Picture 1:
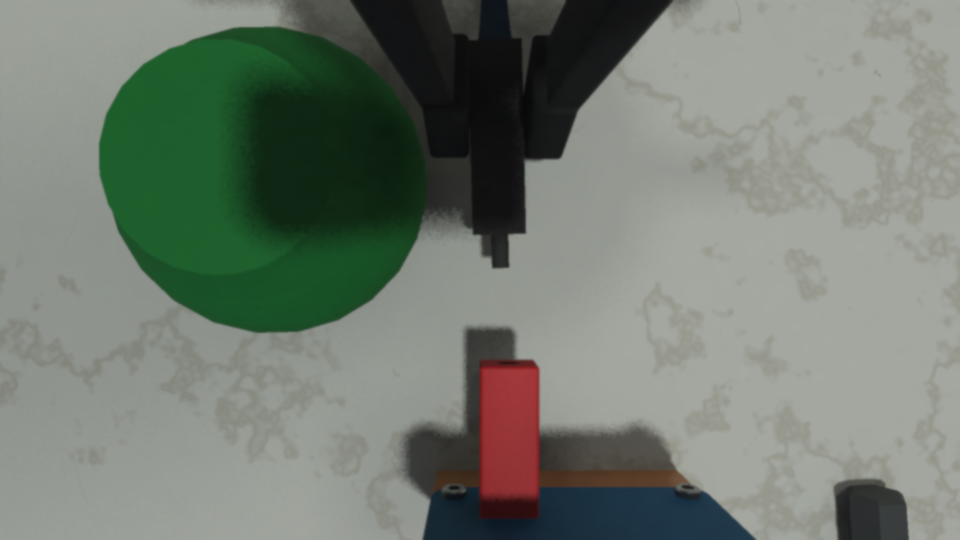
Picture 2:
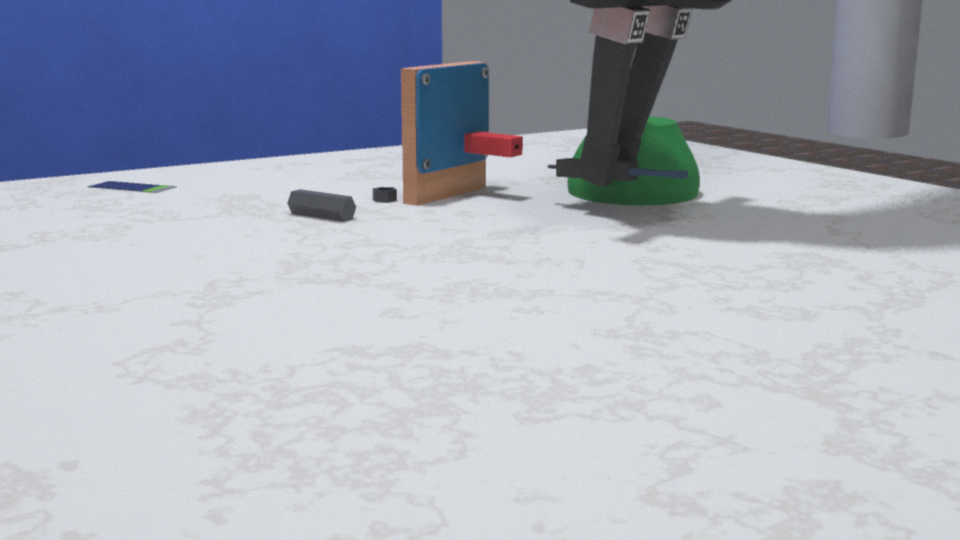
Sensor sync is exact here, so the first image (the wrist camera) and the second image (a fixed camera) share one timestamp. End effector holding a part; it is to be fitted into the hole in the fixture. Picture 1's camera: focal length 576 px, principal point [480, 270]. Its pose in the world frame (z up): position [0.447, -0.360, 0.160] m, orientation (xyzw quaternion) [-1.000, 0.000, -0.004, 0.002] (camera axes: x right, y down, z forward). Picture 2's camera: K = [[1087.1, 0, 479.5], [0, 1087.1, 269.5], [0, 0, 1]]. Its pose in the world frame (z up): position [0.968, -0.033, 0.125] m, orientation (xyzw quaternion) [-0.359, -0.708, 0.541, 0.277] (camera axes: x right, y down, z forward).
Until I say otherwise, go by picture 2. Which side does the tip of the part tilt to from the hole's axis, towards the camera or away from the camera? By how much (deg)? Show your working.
If it were straight, the part would be seen about 58° from end-on
It's seen about 59° from end-on
Its tail end leans 59 - 58 = 1° away from the camera, so its tip points towards the camera
Final answer: towards, 1°
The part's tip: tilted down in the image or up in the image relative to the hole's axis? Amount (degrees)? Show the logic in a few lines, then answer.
Tip at [549, 166]
50 mm back along its center line: [628, 171]
If it were straight, that would be at [627, 175]
The difference has a component of 4.8 px up in the image
At about 1.87 px/mm, that's 4.8 / 1.87 = 2.6 mm
Its tail end leans asin(2.6 / 50) = 3° that way, so its tip points down in the image
Final answer: down, 3°
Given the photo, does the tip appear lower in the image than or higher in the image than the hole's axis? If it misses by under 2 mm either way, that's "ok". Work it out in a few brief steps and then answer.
Tip at [549, 166], hole at [516, 146]
Gap along the axis ≈ 21.3 mm
Pushed straight in, it lands at [518, 162]
Its miss has a component of 15.4 px down in the image
Scale that way ≈ 1.75 px/mm
Offset = 15.4 / 1.75 = 8.8 mm
Final answer: lower
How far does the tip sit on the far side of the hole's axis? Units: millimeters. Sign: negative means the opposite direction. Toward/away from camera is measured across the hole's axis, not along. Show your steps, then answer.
Picture 2: tip at [549, 166], hole at [516, 146]
Picture 1: tip at [500, 268], hole at [508, 362]
Let g be the gap along the axis, d the offset away from picture 2's camera, and s the offset downward in picture 2
s ≈ 8.8 mm
In picture 2 it looks 19.4 mm out along the axis: 0.83 g + 0.55 d = 19.4
In picture 1 it looks -1.8 mm across the axis (right is positive): -0.99 d + 0.13 s = -1.8
Solving: g = 21.4 mm, d = 3.0 mm
Final answer: +3.0
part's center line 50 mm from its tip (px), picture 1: [495, 57]
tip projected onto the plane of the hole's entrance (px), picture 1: [500, 356]
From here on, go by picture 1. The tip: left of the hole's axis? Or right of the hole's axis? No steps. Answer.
left
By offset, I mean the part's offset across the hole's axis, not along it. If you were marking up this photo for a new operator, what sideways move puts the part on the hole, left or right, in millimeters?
Right, 1.8 mm
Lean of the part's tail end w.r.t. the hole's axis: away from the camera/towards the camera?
towards
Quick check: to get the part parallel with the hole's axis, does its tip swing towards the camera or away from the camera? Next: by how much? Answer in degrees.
towards, 3°
